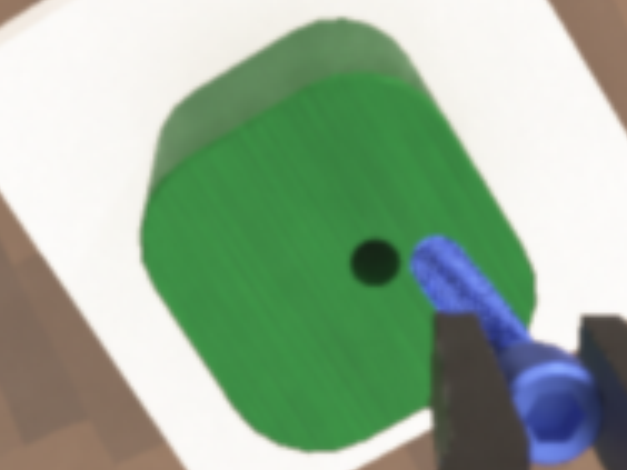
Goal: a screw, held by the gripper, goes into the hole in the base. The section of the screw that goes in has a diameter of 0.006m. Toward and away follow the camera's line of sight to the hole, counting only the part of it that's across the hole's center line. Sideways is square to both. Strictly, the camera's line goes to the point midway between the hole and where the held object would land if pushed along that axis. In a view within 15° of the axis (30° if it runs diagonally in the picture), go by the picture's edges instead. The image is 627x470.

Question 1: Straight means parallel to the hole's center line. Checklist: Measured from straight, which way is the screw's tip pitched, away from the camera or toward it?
The tip is pitched 2° toward the camera.
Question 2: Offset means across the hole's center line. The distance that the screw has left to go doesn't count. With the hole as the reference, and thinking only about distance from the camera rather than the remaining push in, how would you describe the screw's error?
Closer to the camera than the target
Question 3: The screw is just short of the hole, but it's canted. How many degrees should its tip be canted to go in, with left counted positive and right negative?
-6°
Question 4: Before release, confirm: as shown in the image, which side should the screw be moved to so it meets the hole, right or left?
Left
